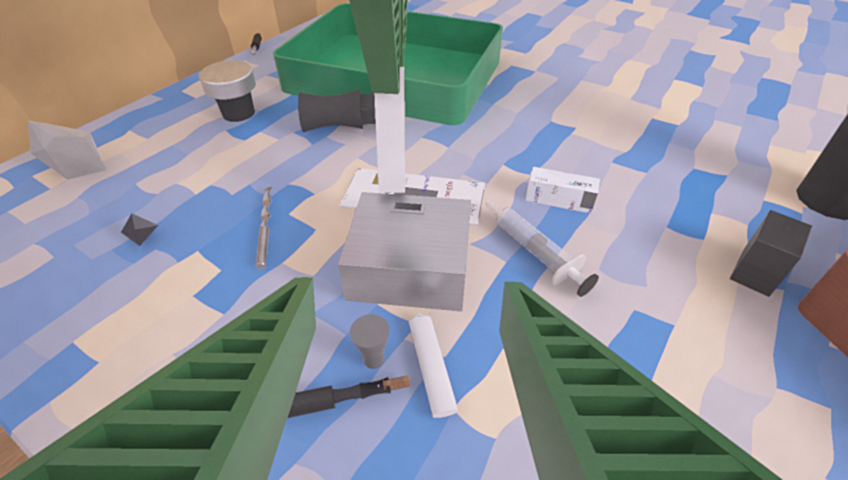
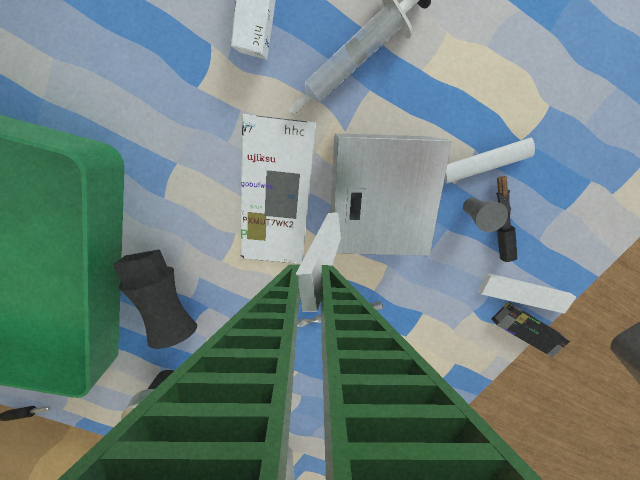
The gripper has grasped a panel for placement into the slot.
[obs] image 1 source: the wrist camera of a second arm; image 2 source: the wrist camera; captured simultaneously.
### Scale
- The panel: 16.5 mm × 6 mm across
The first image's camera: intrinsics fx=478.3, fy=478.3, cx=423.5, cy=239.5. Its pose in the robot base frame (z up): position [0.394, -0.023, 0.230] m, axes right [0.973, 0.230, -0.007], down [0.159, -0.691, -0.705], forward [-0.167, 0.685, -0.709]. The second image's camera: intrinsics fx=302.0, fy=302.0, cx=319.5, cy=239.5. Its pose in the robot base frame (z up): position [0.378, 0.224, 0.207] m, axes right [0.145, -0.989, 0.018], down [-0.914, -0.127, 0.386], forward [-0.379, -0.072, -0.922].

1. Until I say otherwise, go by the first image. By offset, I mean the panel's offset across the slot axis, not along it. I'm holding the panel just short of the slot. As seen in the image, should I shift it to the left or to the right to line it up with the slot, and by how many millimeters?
To the right, 9 mm
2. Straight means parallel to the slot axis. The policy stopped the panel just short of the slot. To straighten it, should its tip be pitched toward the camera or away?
Its tip should be pitched away from the camera.
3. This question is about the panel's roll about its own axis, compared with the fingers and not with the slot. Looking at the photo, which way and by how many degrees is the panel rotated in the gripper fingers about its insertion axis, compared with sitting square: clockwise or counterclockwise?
counterclockwise, 9°
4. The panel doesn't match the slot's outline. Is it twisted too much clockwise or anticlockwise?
anticlockwise
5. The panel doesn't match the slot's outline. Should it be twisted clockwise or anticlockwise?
clockwise
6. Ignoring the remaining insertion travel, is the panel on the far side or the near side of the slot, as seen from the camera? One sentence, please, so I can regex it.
It is on the far side.
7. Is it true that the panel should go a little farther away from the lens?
No
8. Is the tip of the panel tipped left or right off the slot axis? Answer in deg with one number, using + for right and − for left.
-2
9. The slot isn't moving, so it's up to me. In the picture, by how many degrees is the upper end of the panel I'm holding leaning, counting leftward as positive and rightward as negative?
-2°
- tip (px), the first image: (392, 190)
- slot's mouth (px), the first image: (407, 206)
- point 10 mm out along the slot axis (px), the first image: (407, 194)
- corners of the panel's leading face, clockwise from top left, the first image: (379, 188), (404, 188), (405, 192), (378, 192)
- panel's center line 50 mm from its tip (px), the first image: (390, 113)
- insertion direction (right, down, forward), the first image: [0.01, 0.71, 0.71]
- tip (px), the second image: (334, 225)
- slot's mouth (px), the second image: (355, 206)
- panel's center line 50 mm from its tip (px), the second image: (319, 262)
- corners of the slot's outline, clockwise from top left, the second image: (351, 192), (362, 192), (359, 219), (349, 219)
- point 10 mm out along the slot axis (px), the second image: (357, 211)
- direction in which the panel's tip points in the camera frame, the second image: [0.18, -0.38, 0.91]
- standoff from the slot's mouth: 2 mm
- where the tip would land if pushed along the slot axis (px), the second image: (334, 224)
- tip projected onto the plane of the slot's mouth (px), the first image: (392, 192)
